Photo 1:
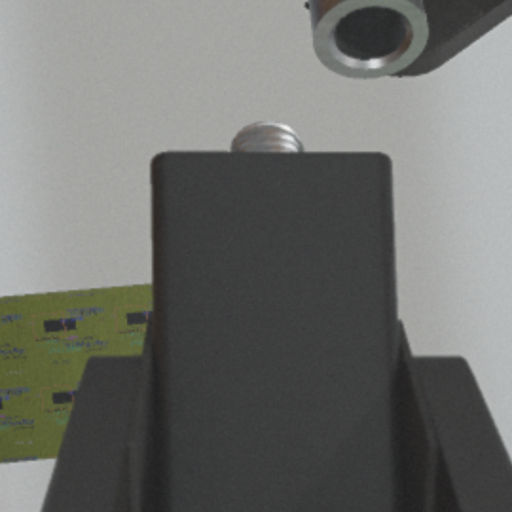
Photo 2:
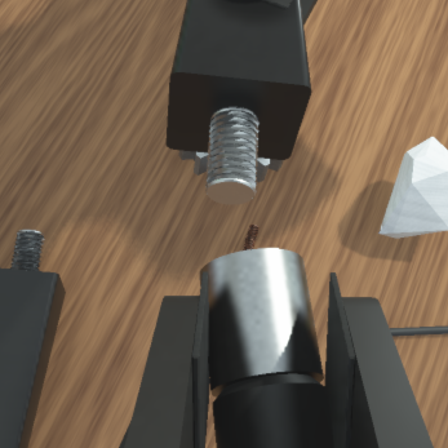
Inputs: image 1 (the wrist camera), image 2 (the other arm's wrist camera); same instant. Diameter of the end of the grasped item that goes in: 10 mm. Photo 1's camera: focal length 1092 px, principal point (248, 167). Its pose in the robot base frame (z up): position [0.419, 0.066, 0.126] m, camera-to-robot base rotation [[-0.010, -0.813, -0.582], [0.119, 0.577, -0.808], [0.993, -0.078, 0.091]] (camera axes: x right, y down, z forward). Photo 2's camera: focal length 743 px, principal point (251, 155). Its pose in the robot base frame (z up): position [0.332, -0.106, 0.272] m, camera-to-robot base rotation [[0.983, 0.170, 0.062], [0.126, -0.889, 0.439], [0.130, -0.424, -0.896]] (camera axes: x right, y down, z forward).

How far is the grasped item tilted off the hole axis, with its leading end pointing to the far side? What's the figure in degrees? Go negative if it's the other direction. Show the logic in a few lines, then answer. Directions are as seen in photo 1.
If it were straight, the grasped item would be seen about 49° from end-on
It's seen about 39° from end-on
Its back end leans 49 - 39 = 10° to the near side, so its leading end points to the far side
So: 10
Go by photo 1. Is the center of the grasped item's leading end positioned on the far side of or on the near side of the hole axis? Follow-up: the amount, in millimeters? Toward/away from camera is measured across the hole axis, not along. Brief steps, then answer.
Photo 1: leading end at (267, 148), hole at (370, 38)
Photo 2: leading end at (230, 193), hole at (251, 269)
Let g be the gap along the axis, d the offset away from photo 1's camera, and s the offset to the right in photo 1
s ≈ -15.8 mm
In photo 1 it looks 11.8 mm out along the axis: 0.69 g + 0.72 d + 0.05 s = 11.8
In photo 2 it looks -2.1 mm across the axis (right is positive): -0.95 d + 0.31 s = -2.1
Solving: g = 21.3 mm, d = -2.9 mm
So: 2.9 mm to the near side
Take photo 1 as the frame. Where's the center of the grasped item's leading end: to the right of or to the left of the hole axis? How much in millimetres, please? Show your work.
Leading end at (267, 148), hole at (370, 38)
Gap along the axis ≈ 21.5 mm
Pushed straight in, it lands at (259, 36)
Its miss has a component of 110.1 px left
Scale that way ≈ 6.97 px/mm
Offset = 110.1 / 6.97 = 15.8 mm
So: 15.8 mm left
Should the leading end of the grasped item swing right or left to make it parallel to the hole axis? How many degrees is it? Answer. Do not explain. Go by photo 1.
1 degree left
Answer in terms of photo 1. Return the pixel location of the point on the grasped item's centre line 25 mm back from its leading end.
(270, 288)
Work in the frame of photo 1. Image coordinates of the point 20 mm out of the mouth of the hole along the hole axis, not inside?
(387, 141)
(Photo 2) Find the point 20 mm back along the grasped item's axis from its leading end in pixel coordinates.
(235, 108)
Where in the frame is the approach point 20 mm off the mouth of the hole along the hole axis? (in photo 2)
(236, 159)
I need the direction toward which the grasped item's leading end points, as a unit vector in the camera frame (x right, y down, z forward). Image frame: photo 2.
[-0.03, 0.84, -0.53]
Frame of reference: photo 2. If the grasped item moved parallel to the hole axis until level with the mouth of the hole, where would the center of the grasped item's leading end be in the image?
(244, 301)
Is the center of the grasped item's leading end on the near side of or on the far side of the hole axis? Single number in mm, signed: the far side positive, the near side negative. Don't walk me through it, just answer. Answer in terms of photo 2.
16.0
